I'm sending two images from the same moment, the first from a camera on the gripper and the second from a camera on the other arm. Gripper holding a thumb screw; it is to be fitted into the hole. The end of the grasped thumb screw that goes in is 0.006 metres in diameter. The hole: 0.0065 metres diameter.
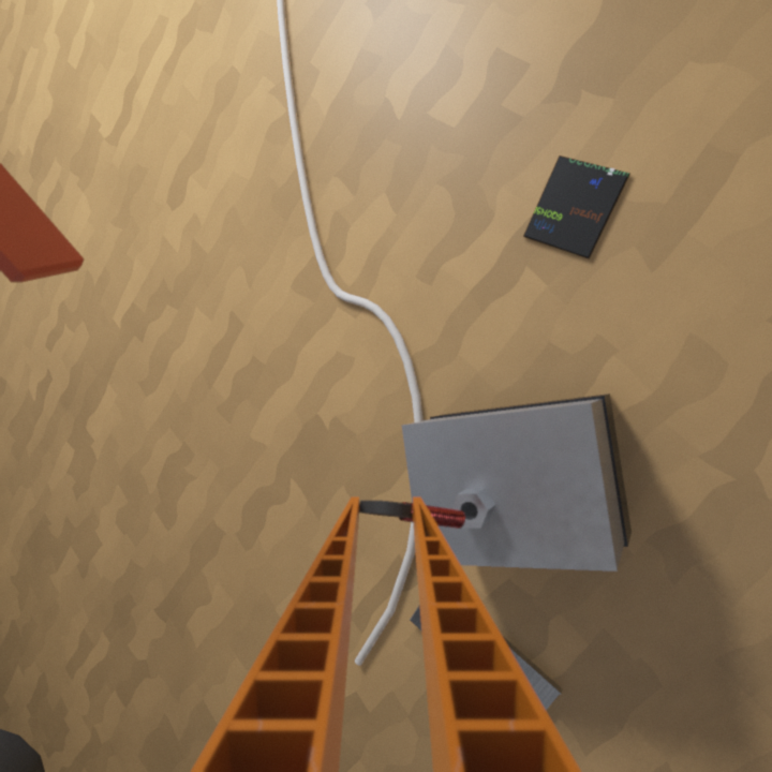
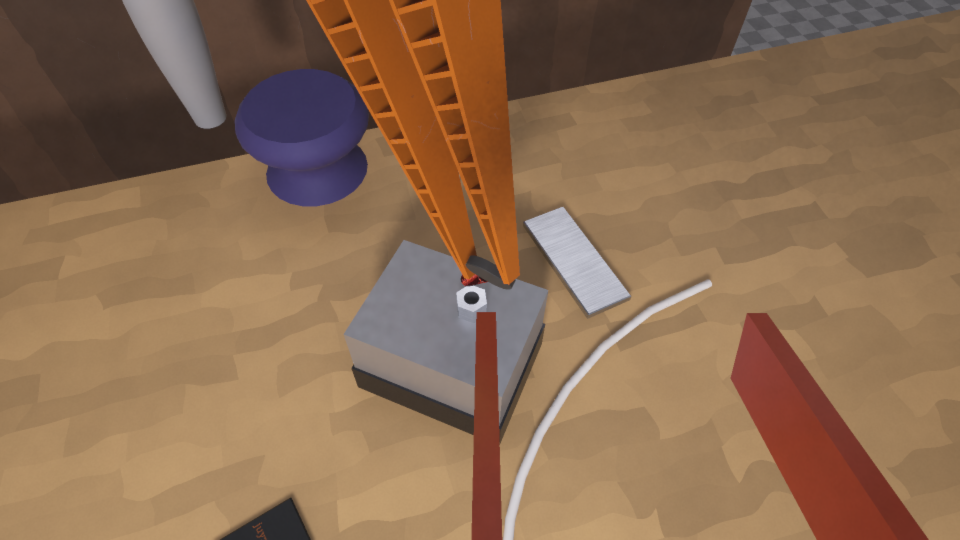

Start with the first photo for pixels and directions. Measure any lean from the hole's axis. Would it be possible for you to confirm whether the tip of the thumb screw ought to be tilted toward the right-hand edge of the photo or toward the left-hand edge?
It ought to be tilted toward the left-hand edge.

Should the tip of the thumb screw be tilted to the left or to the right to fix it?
The tip should be tilted to the left.

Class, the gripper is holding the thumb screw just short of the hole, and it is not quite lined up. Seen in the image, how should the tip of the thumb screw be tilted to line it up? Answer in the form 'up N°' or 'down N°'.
up 15°

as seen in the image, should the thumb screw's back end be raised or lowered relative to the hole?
it should be lowered.

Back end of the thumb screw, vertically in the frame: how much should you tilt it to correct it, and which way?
15°, down

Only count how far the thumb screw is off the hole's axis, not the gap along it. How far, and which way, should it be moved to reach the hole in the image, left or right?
1.6 mm left

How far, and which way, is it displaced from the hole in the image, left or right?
1.6 mm right
